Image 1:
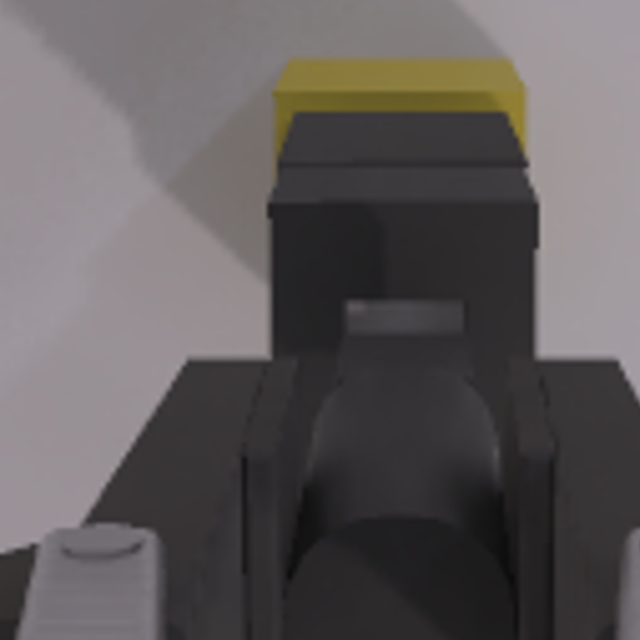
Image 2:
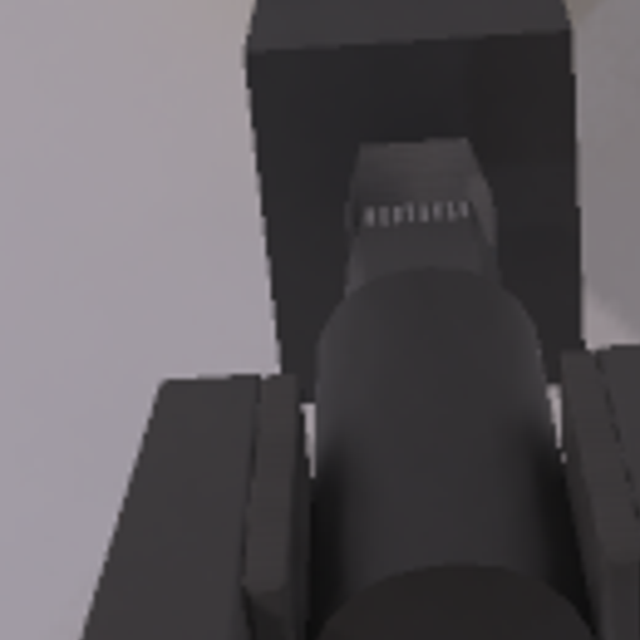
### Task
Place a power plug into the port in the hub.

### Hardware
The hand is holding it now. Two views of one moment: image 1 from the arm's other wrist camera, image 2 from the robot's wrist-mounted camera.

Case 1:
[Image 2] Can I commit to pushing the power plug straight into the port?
Yes. It's lined up and straight, so guide it straight in.
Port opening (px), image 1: [405, 366]
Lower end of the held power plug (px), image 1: [406, 399]
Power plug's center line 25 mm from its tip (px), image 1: [403, 478]
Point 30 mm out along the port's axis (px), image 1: [408, 452]
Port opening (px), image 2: [419, 217]
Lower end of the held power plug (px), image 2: [422, 278]
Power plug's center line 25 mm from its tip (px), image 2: [433, 418]
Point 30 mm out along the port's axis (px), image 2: [425, 366]
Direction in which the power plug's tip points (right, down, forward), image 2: [-0.06, -0.45, 0.89]
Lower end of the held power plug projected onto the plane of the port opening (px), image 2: [420, 219]
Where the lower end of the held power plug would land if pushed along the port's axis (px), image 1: [405, 365]
